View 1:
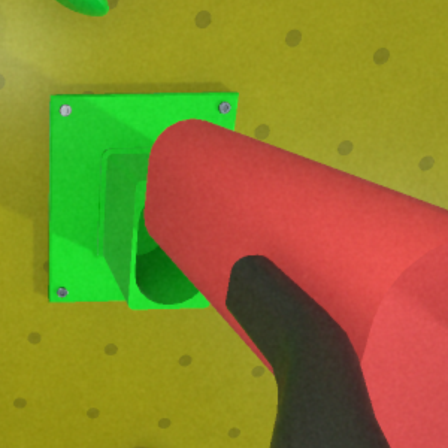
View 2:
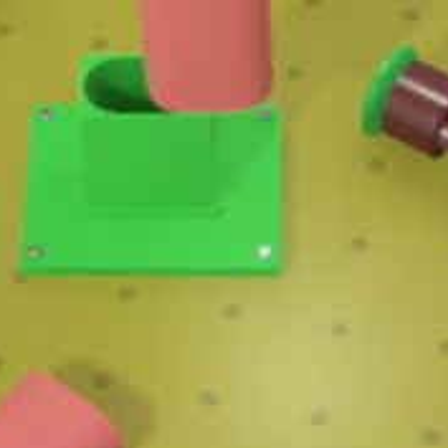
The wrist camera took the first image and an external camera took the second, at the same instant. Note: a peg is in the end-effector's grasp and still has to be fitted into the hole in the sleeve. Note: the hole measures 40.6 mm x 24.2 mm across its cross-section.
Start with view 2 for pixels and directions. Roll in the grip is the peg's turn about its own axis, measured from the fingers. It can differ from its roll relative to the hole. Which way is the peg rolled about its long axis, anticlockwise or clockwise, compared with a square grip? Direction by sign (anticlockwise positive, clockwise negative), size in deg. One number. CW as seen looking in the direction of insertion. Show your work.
Across its tip, its midline runs from [148, 84] to [272, 81]
Square in the fingers, that would run from [148, 84] to [272, 81]
So it's rolled about 0°
Final answer: 0

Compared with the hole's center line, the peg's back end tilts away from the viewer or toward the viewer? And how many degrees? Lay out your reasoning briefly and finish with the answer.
If it were straight, the peg would be seen about 43° from end-on
It's seen about 40° from end-on
Its back end leans 43 - 40 = 3° toward the viewer, so its tip points away from the viewer
Final answer: toward, 3°

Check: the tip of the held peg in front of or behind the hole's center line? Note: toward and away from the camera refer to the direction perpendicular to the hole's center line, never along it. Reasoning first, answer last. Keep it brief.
View 2: tip at [210, 83], hole at [146, 85]
View 1: tip at [184, 186], hole at [174, 247]
Let g be the gap along the axis, d the offset away from view 2's camera, and s the offset to the right in view 2
s ≈ 20.3 mm
In view 2 it looks -0.3 mm out along the axis: 0.69 g + 0.73 d - 0.02 s = -0.3
In view 1 it looks -11.9 mm out along the axis: 0.47 g - 0.56 d - 0.68 s = -11.9
Solving: g = 2.0 mm, d = -1.7 mm
Final answer: in front

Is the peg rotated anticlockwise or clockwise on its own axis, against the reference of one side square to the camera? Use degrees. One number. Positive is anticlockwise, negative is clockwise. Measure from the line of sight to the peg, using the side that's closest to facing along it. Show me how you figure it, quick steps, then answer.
Across its tip, its midline runs from [148, 84] to [272, 81]
Square to the camera, that would run from [148, 88] to [272, 77]
So it's rolled about 4° clockwise
Final answer: -4
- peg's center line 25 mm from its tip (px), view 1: [224, 214]
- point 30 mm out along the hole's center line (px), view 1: [212, 289]
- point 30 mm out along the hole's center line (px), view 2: [143, 16]
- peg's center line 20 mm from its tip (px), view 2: [207, 40]
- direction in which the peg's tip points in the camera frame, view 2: [0.06, 0.44, 0.89]
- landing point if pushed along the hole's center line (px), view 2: [210, 87]
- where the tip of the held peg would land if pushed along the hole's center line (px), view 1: [182, 184]

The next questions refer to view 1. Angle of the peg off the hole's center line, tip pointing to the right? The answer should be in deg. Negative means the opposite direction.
-3

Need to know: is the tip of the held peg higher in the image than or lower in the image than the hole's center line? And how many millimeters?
higher, 20.4 mm

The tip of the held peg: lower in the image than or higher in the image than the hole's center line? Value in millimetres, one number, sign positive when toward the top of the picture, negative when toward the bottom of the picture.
20.4
